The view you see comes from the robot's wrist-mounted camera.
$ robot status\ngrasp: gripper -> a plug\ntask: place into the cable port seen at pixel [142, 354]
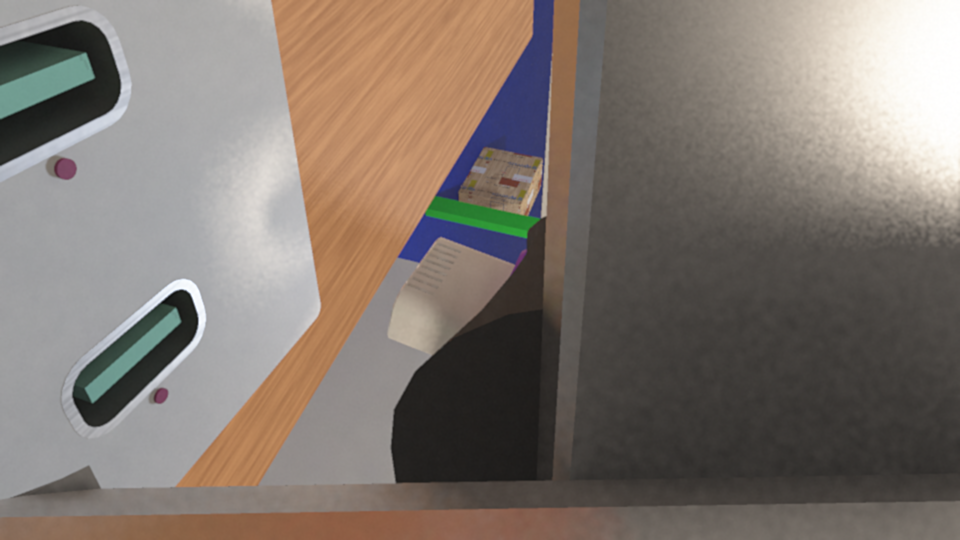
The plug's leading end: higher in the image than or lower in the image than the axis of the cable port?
Higher

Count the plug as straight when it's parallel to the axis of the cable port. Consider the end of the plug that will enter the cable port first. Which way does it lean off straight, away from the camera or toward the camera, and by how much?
Toward the camera, 8°

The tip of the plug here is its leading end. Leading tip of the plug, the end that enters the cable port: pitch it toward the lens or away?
Away

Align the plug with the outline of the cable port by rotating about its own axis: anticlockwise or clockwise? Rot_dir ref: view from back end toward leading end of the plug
Anticlockwise

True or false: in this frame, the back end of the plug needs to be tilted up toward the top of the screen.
True

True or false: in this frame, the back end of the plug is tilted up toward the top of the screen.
False

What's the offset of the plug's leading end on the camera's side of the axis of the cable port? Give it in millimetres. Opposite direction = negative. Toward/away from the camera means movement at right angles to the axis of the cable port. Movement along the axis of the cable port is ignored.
-15.8

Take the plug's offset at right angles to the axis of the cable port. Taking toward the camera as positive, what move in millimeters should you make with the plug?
15.8 mm
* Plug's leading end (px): x=415, y=284
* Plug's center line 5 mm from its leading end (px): x=449, y=297
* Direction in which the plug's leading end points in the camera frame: [-0.93, -0.35, 0.12]
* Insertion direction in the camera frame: [-0.94, -0.23, 0.24]
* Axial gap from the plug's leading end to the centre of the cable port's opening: 24.1 mm
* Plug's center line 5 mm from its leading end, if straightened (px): x=449, y=293
